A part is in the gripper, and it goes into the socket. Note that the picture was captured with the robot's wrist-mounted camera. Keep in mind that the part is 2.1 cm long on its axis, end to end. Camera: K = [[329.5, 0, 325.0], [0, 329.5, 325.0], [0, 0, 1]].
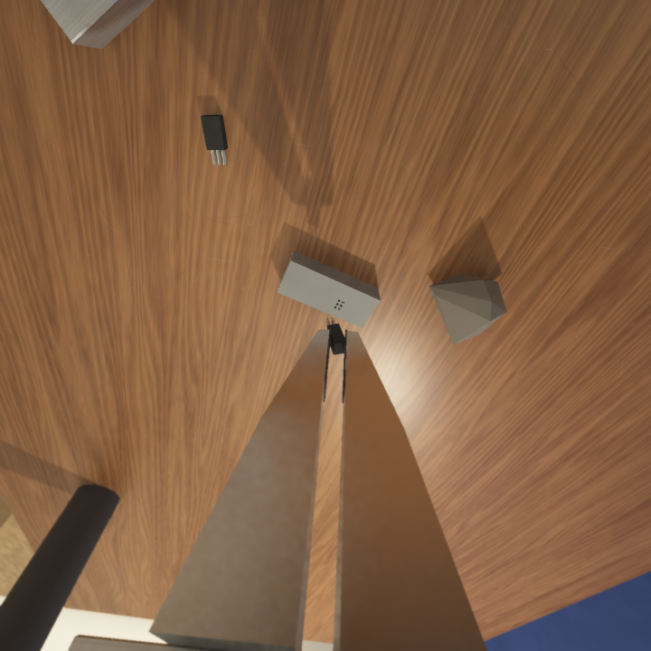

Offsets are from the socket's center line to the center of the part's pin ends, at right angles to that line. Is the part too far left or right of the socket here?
left

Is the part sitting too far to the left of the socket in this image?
Yes

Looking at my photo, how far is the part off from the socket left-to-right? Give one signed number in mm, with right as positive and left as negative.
-5.2 mm

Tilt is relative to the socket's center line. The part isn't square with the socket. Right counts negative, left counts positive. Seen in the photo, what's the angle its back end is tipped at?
-17°

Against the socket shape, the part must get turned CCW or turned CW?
CW

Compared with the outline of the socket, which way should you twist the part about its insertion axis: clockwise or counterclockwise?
Twist it clockwise.

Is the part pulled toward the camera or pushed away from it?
pulled

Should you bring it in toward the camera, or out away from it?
Out away from it

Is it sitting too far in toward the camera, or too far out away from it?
Too far in toward the camera

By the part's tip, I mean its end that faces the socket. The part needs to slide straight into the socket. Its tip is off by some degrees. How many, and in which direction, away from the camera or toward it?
8 degrees, toward the camera.
